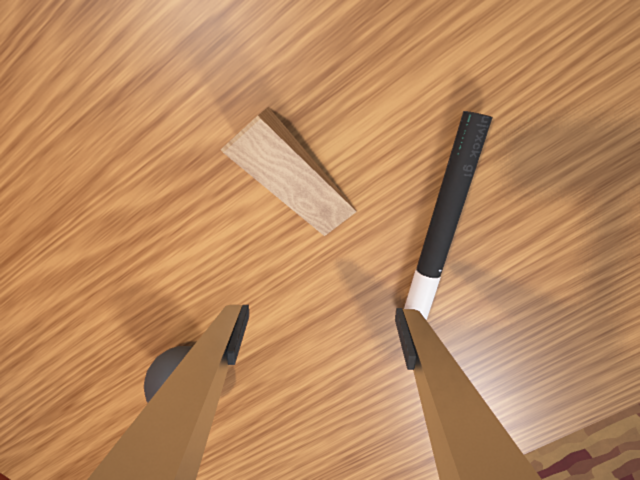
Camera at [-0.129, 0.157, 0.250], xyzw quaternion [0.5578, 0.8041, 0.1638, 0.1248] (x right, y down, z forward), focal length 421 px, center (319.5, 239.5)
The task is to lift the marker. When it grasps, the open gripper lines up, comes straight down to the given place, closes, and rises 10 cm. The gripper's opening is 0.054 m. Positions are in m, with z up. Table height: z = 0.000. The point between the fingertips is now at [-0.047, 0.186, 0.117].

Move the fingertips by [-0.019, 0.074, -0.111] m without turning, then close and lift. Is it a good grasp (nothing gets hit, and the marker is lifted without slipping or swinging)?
Yes

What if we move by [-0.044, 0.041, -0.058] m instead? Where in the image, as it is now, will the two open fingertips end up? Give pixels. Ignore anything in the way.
[381, 194] and [496, 196]

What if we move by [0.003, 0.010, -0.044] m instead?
[284, 269] and [398, 271]

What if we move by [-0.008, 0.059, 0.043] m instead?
[429, 431] and [617, 436]

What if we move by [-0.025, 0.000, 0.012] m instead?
[265, 269] and [432, 273]

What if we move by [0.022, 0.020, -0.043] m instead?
[292, 309] and [402, 311]

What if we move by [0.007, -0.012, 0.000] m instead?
[212, 313] and [357, 317]

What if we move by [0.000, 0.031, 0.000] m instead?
[327, 334] and [470, 338]

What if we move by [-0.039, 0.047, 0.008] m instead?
[414, 274] and [577, 278]
